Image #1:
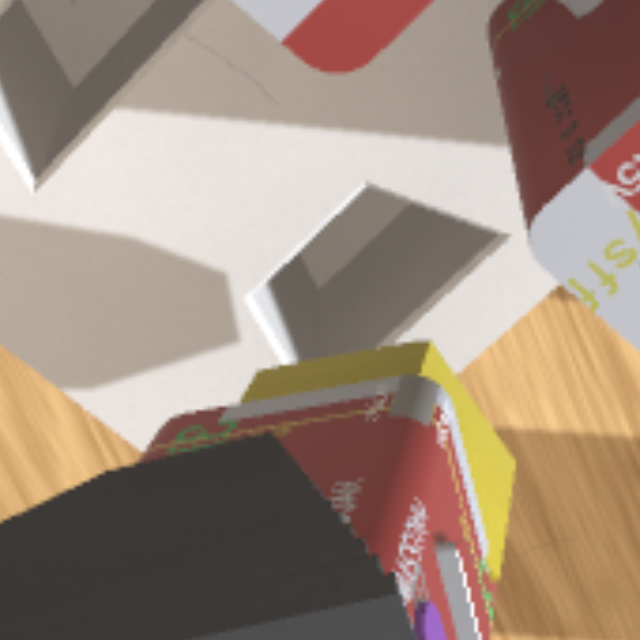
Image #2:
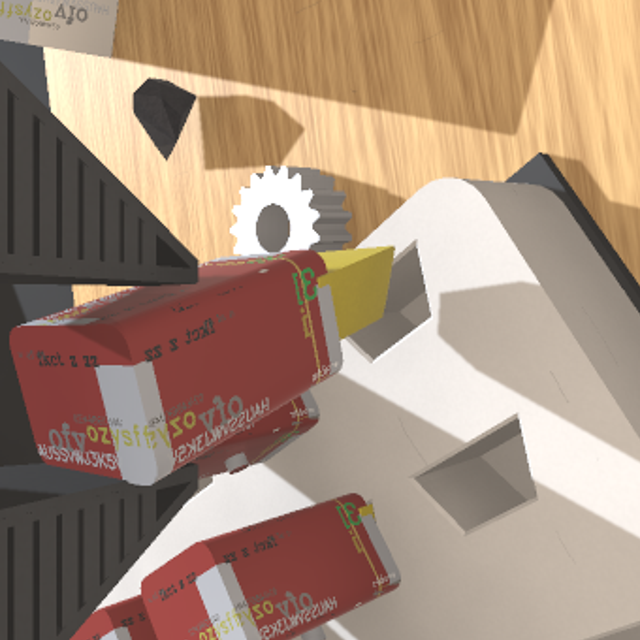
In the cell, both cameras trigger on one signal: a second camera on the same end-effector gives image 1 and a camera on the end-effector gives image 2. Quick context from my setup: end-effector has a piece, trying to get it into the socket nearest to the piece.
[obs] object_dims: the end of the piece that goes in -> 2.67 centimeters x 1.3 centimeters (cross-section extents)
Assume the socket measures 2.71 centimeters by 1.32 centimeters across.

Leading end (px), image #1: [367, 398]
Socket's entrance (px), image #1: [356, 285]
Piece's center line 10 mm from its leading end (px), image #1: [352, 440]
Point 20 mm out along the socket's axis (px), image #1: [356, 392]
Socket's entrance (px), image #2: [384, 311]
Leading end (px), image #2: [353, 278]
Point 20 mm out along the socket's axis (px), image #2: [317, 318]
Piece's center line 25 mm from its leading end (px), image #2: [274, 313]
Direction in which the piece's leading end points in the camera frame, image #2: [0.65, -0.28, 0.71]
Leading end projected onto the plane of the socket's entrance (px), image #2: [385, 276]
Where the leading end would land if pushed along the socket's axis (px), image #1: [367, 345]
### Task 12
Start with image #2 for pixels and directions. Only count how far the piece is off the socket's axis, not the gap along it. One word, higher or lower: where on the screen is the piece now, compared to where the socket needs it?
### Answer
higher
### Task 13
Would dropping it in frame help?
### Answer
Yes
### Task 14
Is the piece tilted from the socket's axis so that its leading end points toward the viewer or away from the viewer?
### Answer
Away
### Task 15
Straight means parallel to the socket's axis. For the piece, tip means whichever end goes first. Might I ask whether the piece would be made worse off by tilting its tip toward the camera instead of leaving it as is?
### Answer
No
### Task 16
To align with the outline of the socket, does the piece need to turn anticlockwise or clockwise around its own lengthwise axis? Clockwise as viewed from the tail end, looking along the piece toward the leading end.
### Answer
Anticlockwise
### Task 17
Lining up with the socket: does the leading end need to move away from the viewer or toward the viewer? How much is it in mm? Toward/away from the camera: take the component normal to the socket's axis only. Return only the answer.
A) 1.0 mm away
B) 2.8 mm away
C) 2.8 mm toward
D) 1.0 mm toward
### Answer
A
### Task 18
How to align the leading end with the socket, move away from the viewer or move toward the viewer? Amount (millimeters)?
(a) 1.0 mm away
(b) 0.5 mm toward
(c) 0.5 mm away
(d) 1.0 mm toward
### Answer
a
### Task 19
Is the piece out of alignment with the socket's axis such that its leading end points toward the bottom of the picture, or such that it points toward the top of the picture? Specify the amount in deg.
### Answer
12 degrees up
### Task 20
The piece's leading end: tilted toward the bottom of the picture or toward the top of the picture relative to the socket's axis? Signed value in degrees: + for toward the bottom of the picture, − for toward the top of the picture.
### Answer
-12
